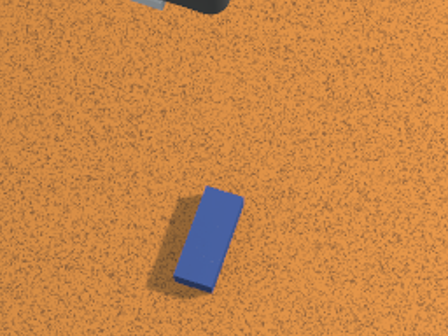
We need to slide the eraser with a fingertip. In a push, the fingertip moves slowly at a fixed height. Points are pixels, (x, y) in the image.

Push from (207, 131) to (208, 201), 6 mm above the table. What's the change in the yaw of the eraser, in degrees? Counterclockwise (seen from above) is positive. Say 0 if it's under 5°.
0
